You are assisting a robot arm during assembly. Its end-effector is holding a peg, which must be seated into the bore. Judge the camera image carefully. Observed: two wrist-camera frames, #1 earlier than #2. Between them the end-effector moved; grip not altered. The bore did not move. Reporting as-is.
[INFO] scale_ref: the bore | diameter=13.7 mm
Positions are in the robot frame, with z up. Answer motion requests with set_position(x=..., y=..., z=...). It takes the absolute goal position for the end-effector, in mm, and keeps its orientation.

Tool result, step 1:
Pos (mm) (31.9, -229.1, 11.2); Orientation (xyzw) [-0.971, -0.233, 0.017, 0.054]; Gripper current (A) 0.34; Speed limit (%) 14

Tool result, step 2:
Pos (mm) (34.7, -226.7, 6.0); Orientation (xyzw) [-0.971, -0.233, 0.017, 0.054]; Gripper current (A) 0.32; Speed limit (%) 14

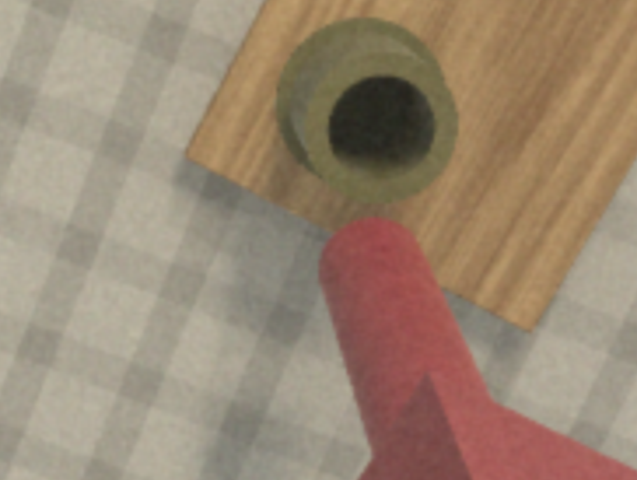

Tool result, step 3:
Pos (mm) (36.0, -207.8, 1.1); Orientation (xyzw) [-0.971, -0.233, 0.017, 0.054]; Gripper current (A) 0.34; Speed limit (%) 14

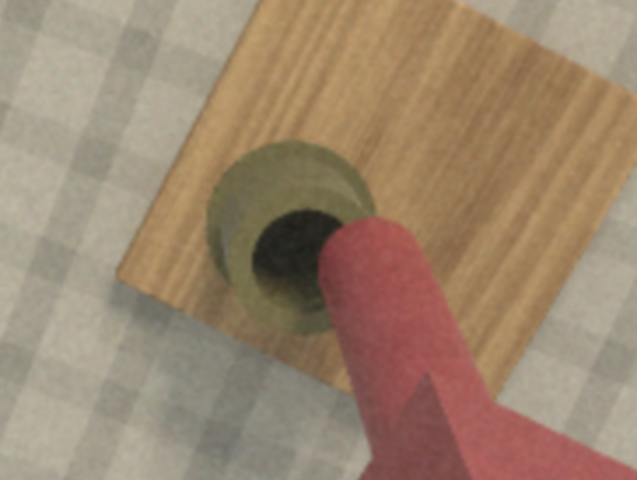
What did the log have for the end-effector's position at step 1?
(31.9, -229.1, 11.2)
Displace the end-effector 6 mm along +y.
set_position(x=36.0, y=-201.8, z=1.1)
